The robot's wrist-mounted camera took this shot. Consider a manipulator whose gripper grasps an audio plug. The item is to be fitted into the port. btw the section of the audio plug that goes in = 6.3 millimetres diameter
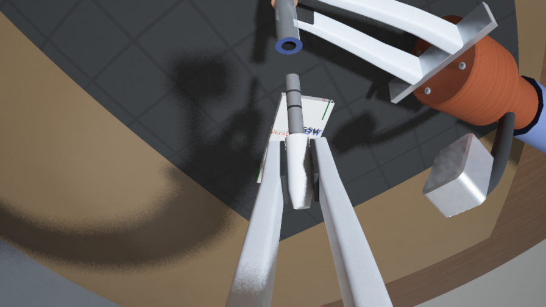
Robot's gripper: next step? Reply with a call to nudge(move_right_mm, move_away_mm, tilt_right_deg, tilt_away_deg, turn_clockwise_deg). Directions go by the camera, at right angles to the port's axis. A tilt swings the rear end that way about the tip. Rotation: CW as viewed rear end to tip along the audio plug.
nudge(0.0, 0.0, 0, 0, 0)
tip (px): [291, 75]
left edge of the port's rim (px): [281, 46]
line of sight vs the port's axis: 50 degrees
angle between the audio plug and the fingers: 32 degrees
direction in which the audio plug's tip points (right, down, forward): [-0.04, -0.94, 0.34]
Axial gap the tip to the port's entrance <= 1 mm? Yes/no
no
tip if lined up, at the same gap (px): [291, 75]
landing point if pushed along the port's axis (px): [288, 46]
